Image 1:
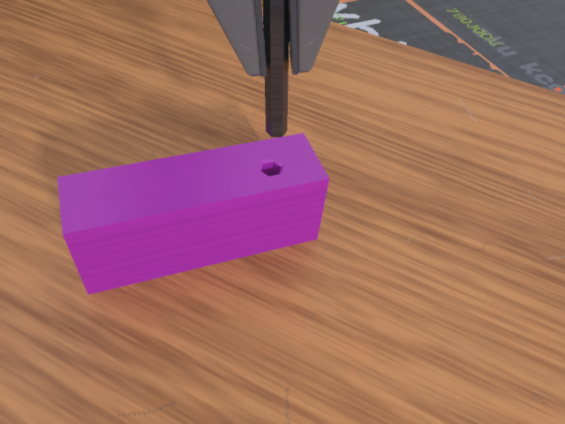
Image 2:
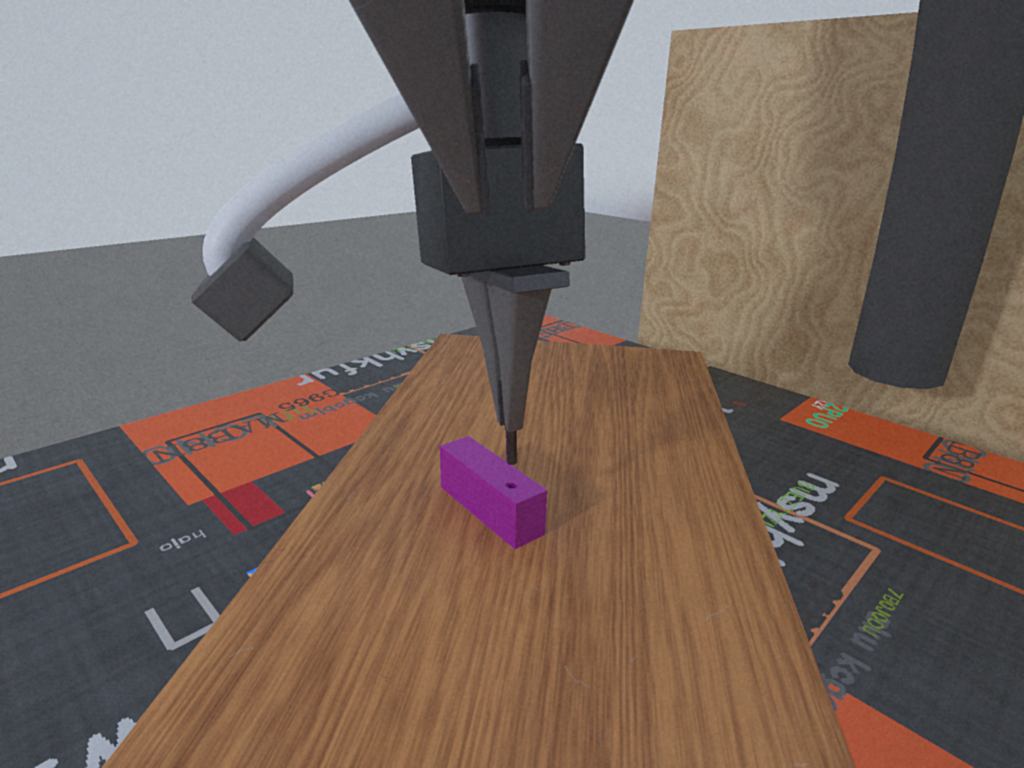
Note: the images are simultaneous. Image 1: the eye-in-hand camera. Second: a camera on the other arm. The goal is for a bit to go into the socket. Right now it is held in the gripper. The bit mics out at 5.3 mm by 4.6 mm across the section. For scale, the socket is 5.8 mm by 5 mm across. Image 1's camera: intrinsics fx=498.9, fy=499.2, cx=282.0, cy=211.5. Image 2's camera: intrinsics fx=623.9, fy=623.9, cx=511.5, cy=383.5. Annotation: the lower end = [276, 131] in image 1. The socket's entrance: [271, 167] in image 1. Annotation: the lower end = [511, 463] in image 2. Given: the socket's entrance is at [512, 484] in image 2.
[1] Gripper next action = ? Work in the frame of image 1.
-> Swing the bit's back end 3.5° right, pivoting on its lower end. Turn it 16.0° counterclockwise, as seen from its back end. Move the bit 0.7 mm left and 0.5 mm farther from the camera. Then guide it straight in.
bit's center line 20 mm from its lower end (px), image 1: [276, 62]
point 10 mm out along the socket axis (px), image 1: [273, 139]
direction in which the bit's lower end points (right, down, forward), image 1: [-0.01, 0.63, 0.77]
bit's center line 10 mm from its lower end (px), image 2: [511, 444]
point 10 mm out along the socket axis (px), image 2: [512, 467]
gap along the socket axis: 12.8 mm
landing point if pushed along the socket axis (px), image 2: [511, 485]
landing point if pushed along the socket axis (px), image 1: [273, 168]
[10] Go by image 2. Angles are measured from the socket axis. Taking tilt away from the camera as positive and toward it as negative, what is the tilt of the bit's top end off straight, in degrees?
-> +2.9°
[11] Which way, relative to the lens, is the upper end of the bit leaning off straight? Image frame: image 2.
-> Away from the lens
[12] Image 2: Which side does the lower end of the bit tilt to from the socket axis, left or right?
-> right
